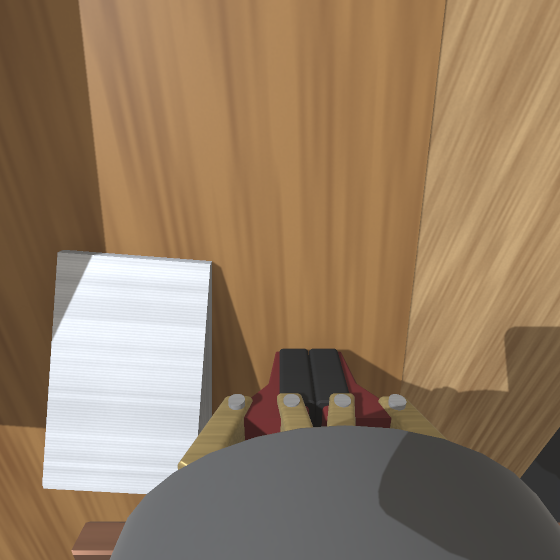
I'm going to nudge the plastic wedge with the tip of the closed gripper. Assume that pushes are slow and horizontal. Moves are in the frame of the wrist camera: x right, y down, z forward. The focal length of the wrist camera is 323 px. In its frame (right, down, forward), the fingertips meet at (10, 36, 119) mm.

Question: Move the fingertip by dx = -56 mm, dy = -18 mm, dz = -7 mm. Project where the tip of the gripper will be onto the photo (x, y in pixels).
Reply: (149, 332)

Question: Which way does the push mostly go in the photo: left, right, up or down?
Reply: left

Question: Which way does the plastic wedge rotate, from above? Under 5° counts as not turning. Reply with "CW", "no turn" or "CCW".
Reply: CCW
